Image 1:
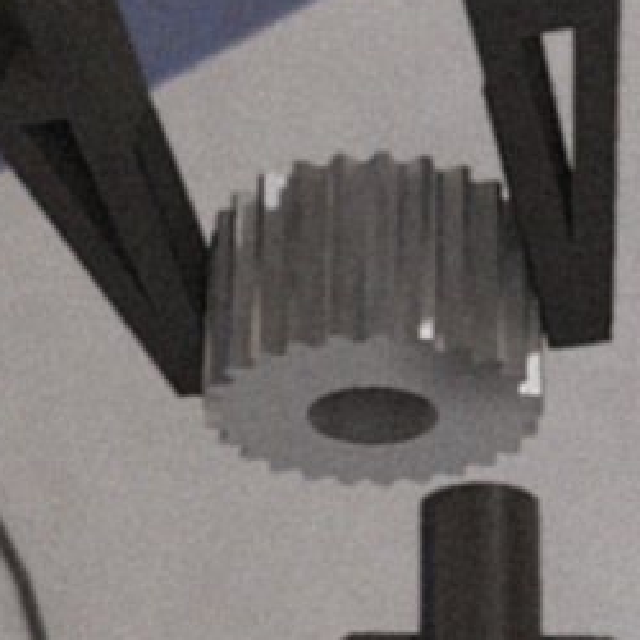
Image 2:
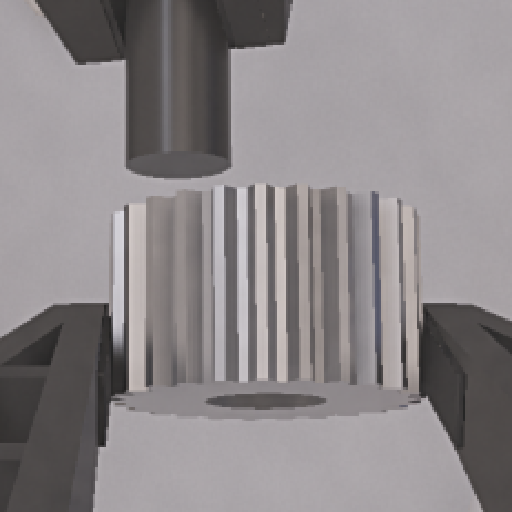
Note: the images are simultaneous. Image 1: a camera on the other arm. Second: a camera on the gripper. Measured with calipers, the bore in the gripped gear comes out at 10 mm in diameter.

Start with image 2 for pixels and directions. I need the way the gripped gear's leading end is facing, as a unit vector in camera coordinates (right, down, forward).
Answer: [0.00, -0.98, 0.20]
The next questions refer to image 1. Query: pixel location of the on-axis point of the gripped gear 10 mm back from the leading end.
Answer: [374, 299]
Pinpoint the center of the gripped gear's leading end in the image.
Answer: [372, 416]
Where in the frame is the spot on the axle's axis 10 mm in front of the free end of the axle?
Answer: [478, 387]
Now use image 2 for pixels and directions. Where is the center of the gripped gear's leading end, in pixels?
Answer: [263, 221]
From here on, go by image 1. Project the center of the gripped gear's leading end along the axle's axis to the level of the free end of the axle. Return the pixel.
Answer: [371, 490]
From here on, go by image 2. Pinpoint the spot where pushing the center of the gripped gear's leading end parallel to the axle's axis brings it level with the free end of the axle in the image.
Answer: [262, 150]
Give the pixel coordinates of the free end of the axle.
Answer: [178, 165]
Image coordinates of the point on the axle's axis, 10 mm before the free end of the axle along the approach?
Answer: [178, 279]
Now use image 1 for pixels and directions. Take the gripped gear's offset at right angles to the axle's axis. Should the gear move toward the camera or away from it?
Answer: away
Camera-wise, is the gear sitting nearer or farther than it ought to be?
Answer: nearer
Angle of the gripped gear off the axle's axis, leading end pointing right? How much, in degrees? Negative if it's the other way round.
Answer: 0.0
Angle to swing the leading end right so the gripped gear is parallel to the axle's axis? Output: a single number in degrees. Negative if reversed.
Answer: 0.0
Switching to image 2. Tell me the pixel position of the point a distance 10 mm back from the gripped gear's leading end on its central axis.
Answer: [264, 341]
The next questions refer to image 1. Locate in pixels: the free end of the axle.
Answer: [479, 506]
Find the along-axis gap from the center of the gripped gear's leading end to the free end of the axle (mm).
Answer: 6.1 mm
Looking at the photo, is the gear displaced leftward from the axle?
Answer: Yes
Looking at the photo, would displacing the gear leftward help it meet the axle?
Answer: No
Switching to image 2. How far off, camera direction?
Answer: 4.7 mm too close to the camera.
